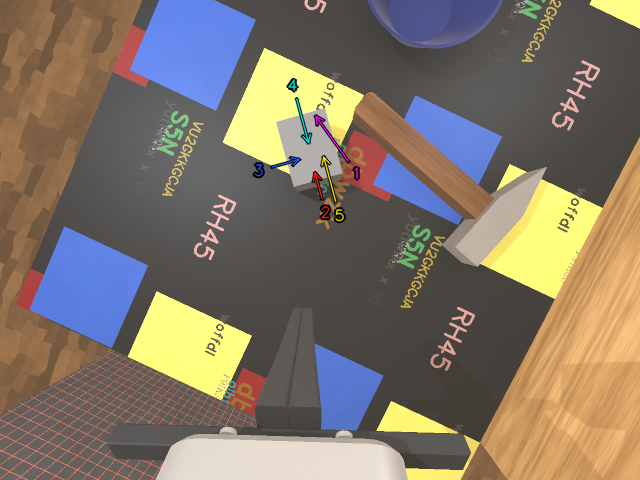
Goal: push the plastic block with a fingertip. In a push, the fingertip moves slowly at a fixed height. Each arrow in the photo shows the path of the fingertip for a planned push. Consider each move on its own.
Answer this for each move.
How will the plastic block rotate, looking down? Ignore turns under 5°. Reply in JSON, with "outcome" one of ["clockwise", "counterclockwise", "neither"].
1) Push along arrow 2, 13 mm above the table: {"outcome": "neither"}
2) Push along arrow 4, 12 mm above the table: {"outcome": "neither"}
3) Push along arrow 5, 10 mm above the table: {"outcome": "counterclockwise"}
